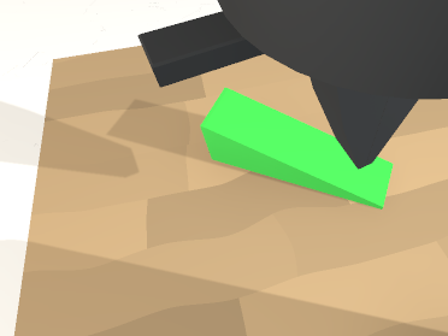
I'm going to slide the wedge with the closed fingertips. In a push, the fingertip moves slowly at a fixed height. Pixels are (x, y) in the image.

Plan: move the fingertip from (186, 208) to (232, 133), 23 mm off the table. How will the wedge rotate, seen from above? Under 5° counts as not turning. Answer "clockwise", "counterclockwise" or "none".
clockwise

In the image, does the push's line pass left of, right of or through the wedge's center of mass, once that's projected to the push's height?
Left of it

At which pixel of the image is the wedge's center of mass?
(279, 146)

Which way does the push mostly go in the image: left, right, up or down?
up
